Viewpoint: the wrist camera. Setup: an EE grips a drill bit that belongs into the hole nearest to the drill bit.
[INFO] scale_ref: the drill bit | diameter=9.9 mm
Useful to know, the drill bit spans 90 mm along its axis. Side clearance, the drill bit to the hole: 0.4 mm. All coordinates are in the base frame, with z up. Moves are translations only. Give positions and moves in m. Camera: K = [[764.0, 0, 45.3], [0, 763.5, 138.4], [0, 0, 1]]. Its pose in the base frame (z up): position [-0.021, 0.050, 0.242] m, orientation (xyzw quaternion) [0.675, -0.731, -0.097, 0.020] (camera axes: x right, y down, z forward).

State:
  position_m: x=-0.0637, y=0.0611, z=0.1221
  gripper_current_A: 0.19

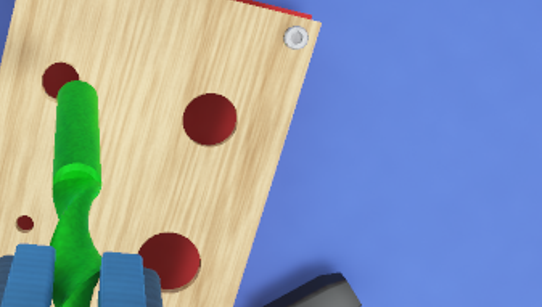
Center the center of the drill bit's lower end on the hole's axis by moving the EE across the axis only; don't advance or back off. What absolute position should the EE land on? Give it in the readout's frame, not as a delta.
x=-0.0618, y=0.0673, z=0.1221
